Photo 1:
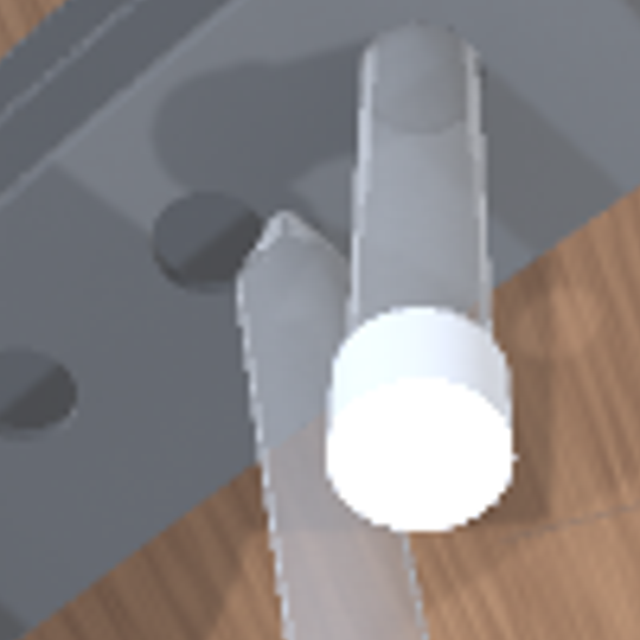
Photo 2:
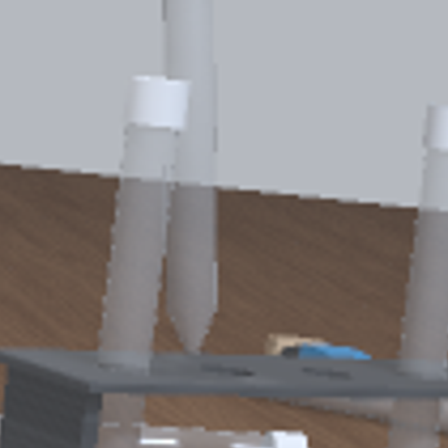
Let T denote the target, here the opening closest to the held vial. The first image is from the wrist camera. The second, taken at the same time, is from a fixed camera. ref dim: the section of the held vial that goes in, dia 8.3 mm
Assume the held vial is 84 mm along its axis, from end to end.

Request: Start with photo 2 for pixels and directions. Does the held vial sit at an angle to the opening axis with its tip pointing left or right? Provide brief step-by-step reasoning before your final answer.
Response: Tip at [191, 352]
50 mm back along its center line: [188, 46]
If it were straight, that would be at [230, 47]
The difference has a component of 42.1 px left
At about 6.19 px/mm, that's 42.1 / 6.19 = 6.8 mm
Its tail end leans asin(6.8 / 50) = 8° that way, so its tip points right
Answer: Right
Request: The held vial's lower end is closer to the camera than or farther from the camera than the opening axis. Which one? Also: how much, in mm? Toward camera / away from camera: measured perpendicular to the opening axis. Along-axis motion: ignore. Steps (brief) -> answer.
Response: Photo 2: tip at [191, 352], opening at [227, 370]
Photo 1: tip at [285, 223], opening at [209, 243]
Let g be the gap along the axis, d the offset away from photo 2's camera, and s the offset to the right in photo 2
s ≈ -6.1 mm
In photo 2 it looks 2.3 mm out along the axis: 0.99 g + 0.13 d = 2.3
In photo 1 it looks -2.3 mm out along the axis: 0.5 g + 0.83 d + 0.22 s = -2.3
Solving: g = 2.7 mm, d = -2.8 mm
Answer: Closer, 2.8 mm
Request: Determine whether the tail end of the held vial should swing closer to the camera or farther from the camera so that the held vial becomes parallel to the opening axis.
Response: Closer
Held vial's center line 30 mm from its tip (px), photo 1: [334, 509]
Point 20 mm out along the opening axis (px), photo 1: [186, 392]
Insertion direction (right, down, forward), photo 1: [-0.02, -0.70, 0.72]
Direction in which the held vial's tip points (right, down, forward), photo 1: [-0.16, -0.78, 0.61]
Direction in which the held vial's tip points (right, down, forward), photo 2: [0.01, 1.00, -0.08]
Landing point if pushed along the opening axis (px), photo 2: [189, 368]
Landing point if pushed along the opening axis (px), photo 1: [286, 205]
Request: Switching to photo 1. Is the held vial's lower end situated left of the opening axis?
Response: No
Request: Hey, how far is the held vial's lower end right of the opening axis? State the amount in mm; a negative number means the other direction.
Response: 5.3
